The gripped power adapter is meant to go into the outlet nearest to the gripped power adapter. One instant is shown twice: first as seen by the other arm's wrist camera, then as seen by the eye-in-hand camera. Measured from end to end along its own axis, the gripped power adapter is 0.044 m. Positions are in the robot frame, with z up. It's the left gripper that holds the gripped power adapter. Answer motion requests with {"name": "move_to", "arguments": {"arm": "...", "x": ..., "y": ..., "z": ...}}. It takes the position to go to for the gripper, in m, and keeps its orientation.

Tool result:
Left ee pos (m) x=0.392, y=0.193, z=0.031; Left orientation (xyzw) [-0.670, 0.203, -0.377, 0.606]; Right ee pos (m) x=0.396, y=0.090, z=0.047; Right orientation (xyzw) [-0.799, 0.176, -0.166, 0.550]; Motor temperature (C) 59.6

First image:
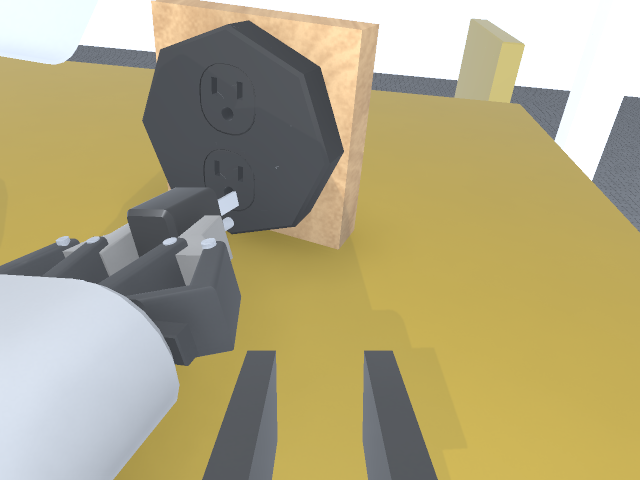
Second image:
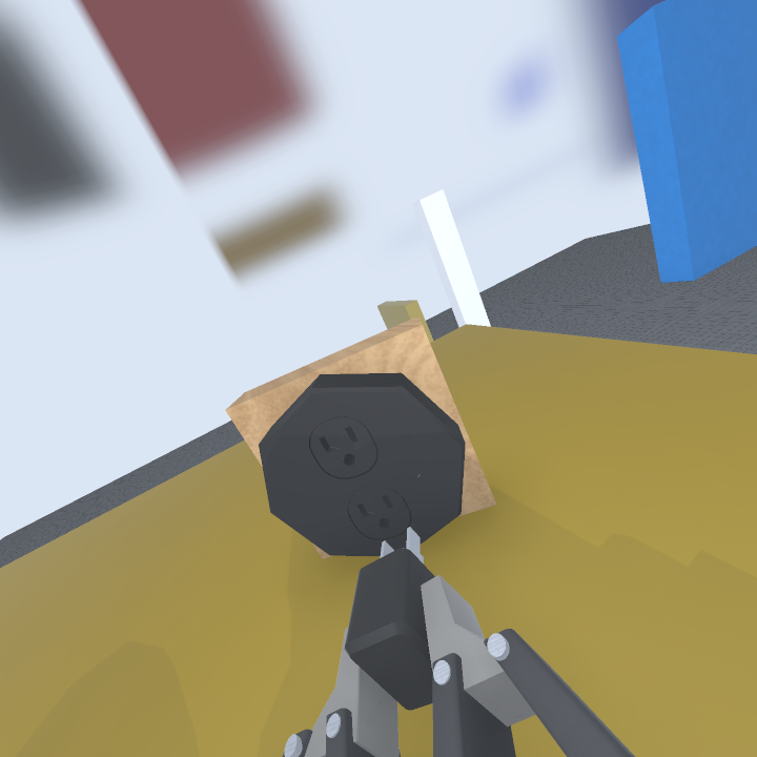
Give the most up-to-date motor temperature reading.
59.6 C
